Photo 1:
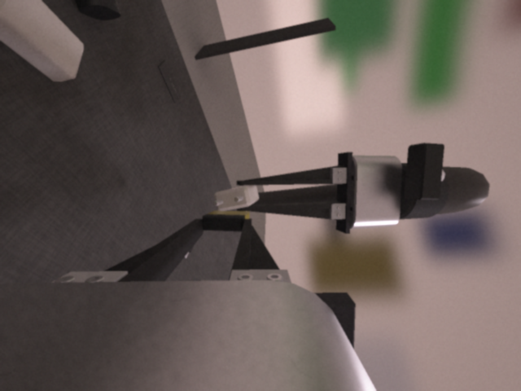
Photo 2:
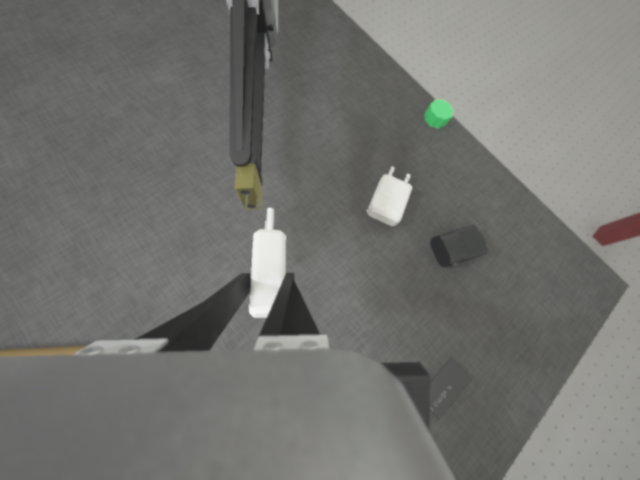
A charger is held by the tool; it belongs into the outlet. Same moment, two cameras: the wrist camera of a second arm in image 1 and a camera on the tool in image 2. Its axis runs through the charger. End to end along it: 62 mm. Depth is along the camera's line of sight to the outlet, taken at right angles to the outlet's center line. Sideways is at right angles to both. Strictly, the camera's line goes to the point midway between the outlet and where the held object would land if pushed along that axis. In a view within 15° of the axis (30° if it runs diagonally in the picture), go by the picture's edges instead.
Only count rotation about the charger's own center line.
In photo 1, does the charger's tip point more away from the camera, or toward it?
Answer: toward
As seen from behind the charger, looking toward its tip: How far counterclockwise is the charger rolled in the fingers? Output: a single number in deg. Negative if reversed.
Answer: -12
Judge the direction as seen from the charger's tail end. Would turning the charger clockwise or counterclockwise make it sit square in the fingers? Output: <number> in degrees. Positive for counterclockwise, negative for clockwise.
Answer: 12
